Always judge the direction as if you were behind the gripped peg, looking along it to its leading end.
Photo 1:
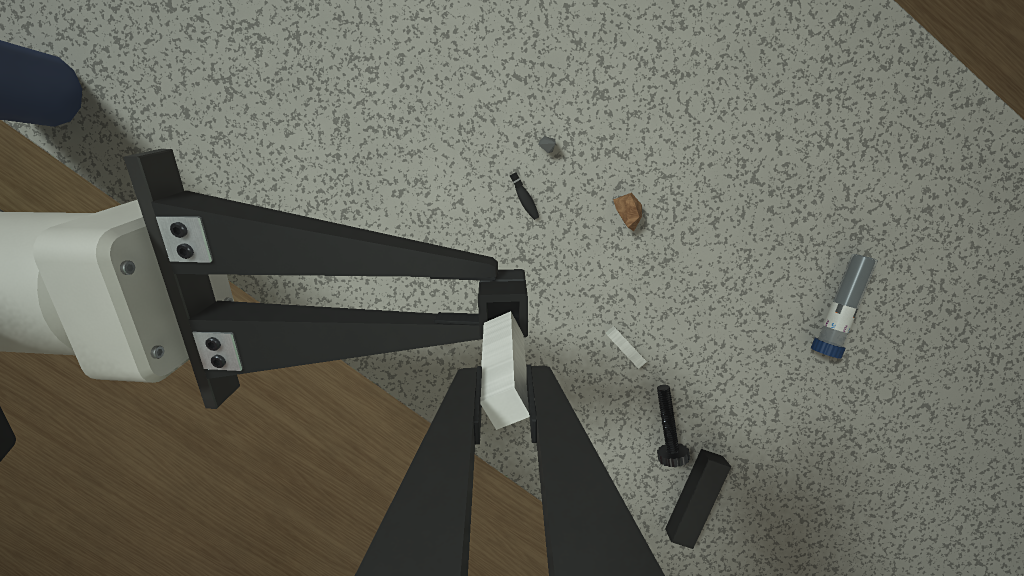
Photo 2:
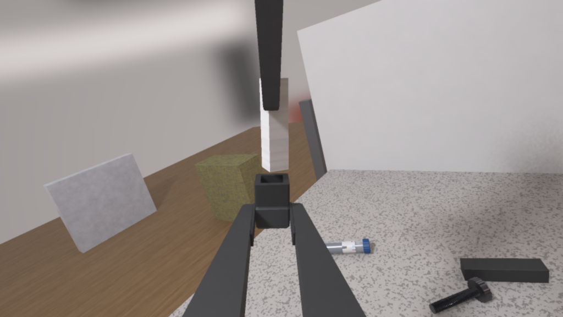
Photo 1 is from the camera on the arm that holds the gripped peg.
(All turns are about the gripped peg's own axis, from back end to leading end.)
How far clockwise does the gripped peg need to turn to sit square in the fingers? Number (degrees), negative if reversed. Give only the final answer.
24
